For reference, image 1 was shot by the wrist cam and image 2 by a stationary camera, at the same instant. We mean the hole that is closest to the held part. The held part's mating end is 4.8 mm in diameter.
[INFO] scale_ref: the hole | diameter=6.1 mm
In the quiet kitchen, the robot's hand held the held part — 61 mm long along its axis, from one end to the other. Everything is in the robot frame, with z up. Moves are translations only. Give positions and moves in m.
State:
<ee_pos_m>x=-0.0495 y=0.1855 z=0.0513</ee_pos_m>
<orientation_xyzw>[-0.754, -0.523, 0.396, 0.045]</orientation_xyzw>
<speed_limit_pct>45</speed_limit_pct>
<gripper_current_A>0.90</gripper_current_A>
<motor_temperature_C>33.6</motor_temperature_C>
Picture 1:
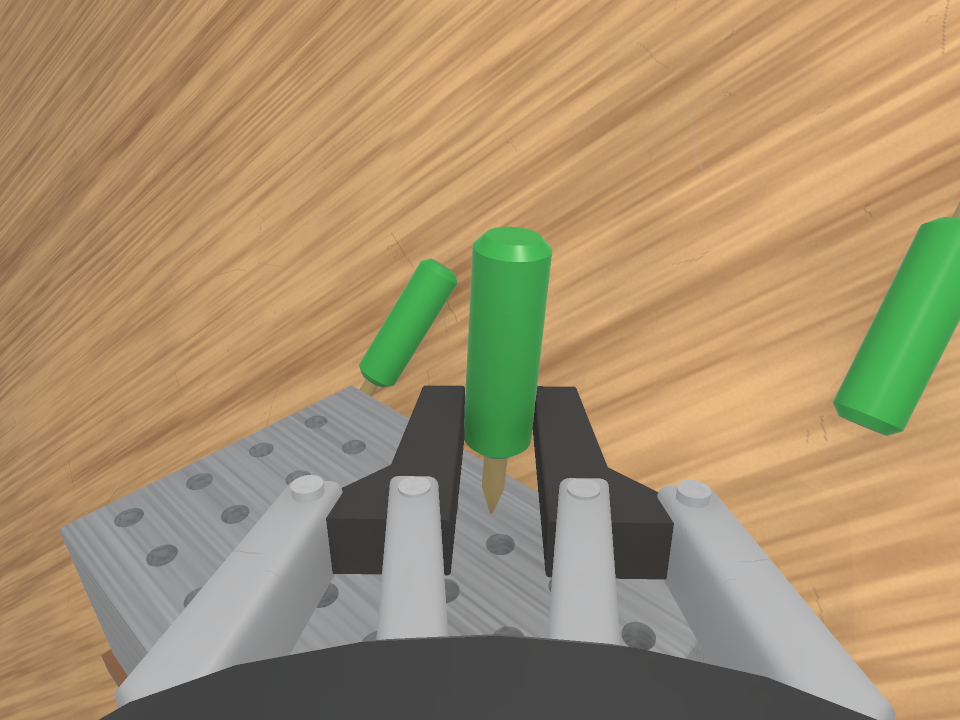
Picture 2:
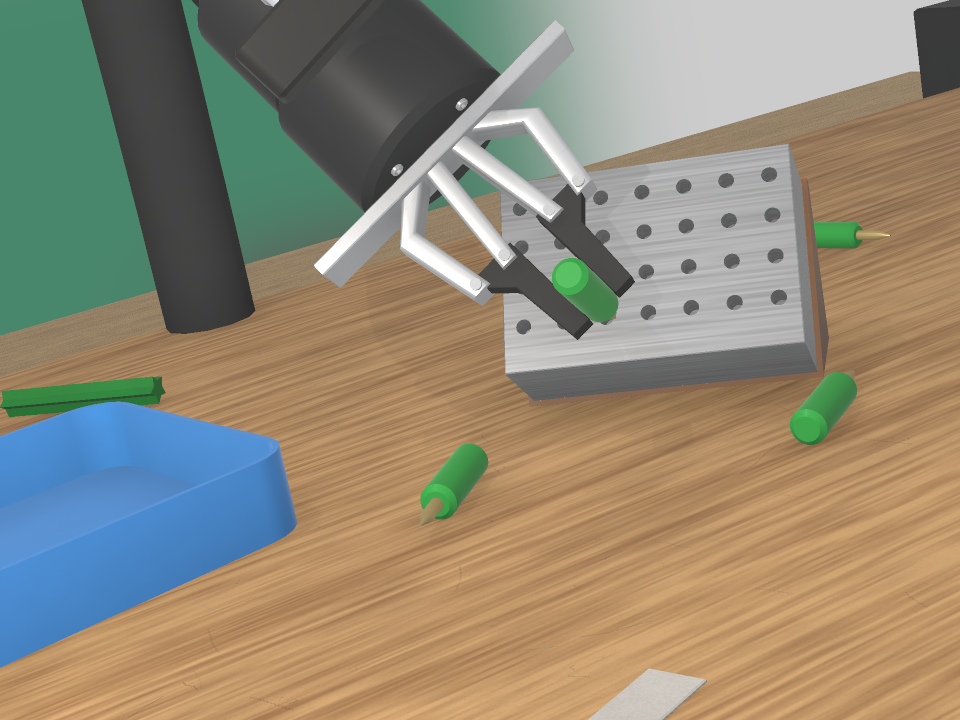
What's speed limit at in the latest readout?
45%
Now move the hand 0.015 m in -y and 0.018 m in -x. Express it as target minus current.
x=-0.0180 y=-0.0150 z=0.0000
